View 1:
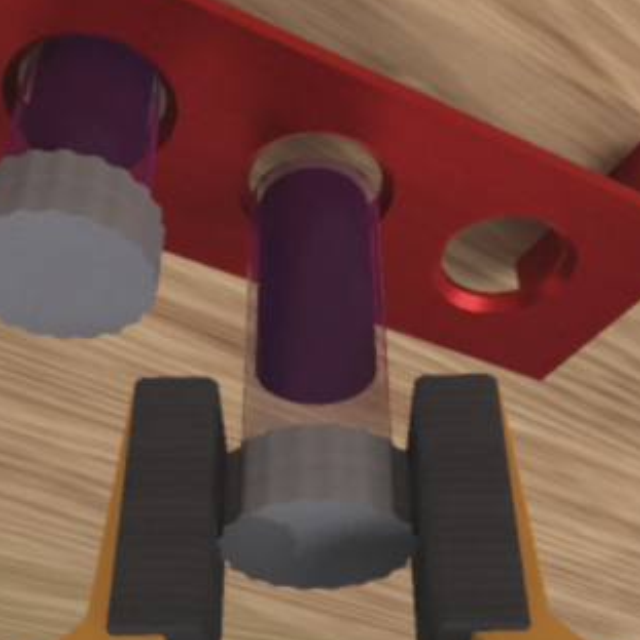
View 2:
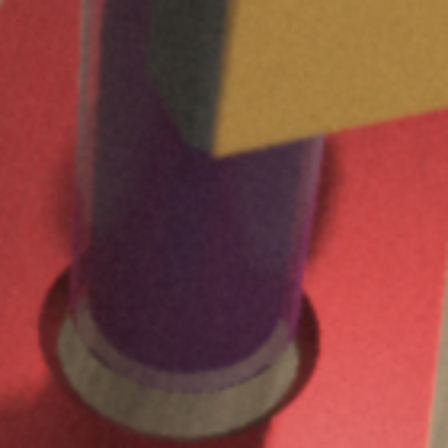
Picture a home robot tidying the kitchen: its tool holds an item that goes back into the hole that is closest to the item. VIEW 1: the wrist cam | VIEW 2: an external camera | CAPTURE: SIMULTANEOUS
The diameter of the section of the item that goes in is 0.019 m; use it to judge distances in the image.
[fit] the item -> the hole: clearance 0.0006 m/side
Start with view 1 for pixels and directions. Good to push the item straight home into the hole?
Yes. It's lined up and straight, so guide it straight in.
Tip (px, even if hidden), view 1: (314, 199)
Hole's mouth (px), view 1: (315, 192)
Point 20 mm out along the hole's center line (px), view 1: (316, 292)
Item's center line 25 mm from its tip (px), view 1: (315, 329)
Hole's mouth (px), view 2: (179, 331)
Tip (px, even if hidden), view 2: (183, 314)
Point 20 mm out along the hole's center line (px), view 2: (195, 159)
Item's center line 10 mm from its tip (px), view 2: (190, 230)
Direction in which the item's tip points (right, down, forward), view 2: [-0.05, 0.67, 0.74]
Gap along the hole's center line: 2 mm
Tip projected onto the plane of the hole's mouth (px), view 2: (181, 328)
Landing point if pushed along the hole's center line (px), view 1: (314, 191)
